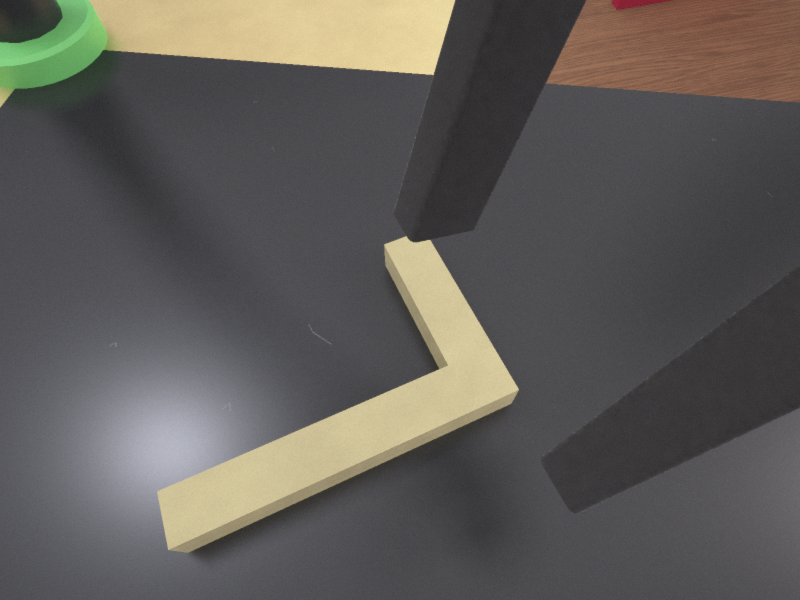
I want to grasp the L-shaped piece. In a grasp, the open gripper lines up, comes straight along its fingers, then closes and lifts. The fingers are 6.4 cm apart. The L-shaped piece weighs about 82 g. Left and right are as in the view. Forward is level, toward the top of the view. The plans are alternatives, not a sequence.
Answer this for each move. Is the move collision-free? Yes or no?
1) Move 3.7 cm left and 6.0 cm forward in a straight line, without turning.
Yes
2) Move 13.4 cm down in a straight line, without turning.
No
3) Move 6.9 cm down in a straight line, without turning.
Yes
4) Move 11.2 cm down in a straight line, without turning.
No
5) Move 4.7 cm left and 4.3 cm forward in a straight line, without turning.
Yes
